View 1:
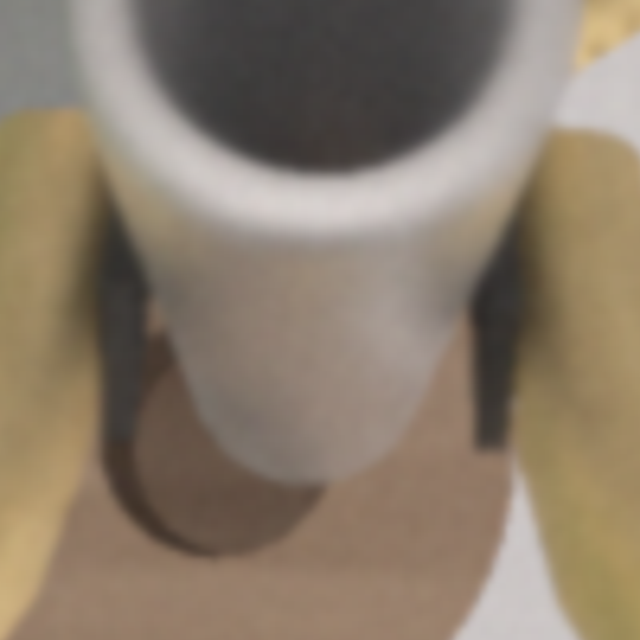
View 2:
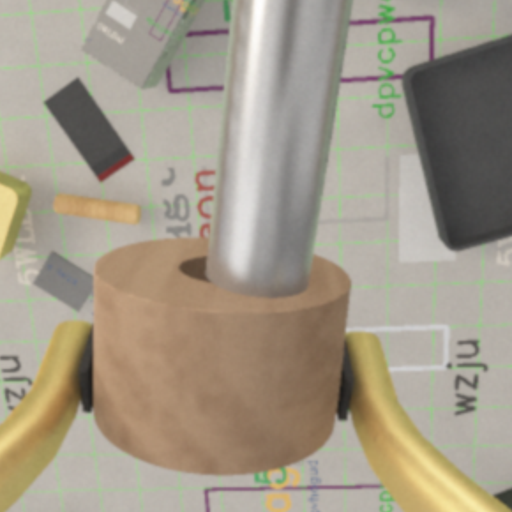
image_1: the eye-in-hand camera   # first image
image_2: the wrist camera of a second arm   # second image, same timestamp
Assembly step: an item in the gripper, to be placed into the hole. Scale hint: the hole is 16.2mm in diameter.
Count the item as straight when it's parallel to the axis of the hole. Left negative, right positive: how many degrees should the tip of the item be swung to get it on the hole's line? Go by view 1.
4°
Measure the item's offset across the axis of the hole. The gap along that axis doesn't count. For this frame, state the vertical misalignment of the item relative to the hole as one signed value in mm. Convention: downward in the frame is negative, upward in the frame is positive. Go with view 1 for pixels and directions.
+4 mm
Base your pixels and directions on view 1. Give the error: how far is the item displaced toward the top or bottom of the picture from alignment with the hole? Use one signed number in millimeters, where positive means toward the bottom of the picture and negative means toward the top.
-4 mm
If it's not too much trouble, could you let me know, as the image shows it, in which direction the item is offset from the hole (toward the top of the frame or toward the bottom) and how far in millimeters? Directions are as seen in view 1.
Toward the top of the frame, 4 mm
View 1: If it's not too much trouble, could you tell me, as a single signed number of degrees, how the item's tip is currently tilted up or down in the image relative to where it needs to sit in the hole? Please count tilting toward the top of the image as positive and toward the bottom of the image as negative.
-3°
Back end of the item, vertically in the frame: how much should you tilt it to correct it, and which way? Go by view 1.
3°, down
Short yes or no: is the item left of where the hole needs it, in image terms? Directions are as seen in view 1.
No
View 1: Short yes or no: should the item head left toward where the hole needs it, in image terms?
Yes
